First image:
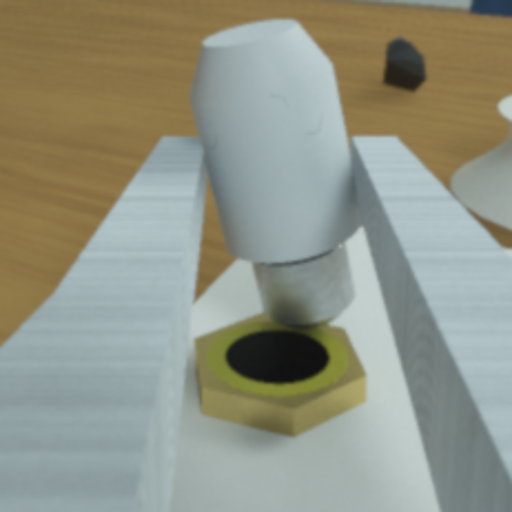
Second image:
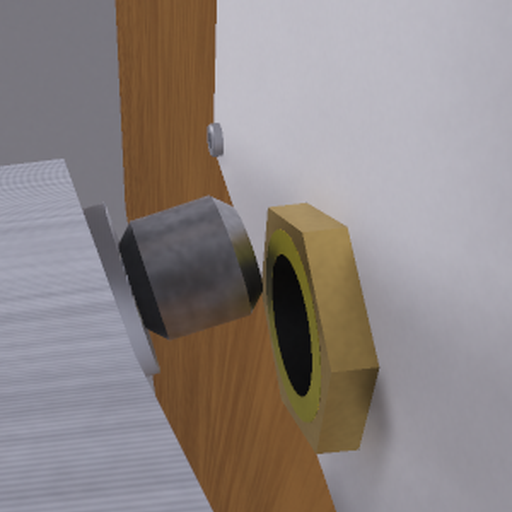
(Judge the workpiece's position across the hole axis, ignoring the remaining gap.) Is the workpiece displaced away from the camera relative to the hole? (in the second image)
Yes
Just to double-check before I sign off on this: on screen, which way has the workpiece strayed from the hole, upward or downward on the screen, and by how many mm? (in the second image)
Upward, 9 mm
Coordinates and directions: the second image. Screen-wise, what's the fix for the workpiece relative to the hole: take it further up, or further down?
Take it further down on the screen.
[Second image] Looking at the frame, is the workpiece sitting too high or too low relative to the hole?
Too high
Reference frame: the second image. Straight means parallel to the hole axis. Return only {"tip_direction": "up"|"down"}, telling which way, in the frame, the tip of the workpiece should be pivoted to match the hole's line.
{"tip_direction": "down"}
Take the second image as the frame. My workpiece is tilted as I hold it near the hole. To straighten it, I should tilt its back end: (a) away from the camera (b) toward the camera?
b
